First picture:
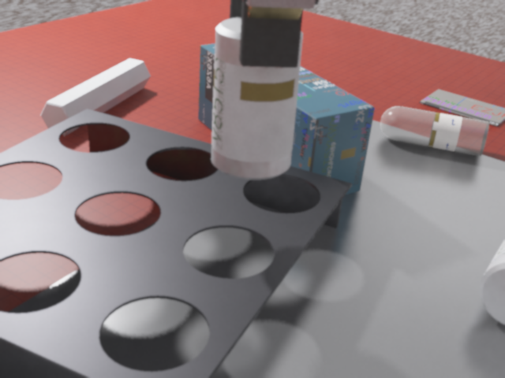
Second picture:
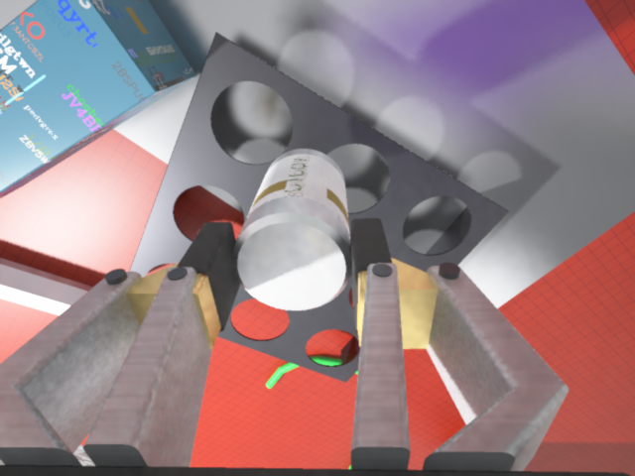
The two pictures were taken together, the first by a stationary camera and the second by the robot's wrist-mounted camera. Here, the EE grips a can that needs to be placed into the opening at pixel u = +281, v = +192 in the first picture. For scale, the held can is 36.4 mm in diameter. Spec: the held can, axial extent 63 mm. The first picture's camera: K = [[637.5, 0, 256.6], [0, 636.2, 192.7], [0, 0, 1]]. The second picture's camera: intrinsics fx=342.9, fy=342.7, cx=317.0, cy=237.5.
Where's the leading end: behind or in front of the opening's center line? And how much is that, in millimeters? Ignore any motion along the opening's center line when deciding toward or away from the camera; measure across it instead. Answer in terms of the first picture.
29.1 mm in front
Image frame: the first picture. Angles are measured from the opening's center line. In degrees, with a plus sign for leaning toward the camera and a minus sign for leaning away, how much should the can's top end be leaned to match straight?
+3°
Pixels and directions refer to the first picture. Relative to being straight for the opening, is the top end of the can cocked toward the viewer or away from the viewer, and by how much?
Away from the viewer, 3°
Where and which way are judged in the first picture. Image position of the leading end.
(250,164)
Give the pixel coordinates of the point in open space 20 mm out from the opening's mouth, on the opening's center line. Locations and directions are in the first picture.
(285,158)
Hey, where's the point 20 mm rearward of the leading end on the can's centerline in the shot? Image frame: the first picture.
(253,123)
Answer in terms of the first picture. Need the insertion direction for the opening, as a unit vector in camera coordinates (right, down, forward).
[-0.07, 0.86, 0.51]
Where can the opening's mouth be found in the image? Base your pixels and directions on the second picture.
(252,125)
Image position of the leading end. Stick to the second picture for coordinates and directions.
(305,186)
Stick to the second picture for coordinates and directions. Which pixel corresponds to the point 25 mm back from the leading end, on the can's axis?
(301,211)
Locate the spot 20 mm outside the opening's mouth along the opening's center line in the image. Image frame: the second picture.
(245,136)
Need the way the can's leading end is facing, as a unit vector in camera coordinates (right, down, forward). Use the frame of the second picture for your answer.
[0.03, -0.52, 0.85]
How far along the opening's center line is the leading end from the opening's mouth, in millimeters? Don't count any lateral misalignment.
30.5 mm
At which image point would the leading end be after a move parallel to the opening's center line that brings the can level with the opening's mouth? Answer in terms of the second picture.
(305,164)
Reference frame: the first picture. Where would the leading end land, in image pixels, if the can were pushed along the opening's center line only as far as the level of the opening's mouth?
(246,219)
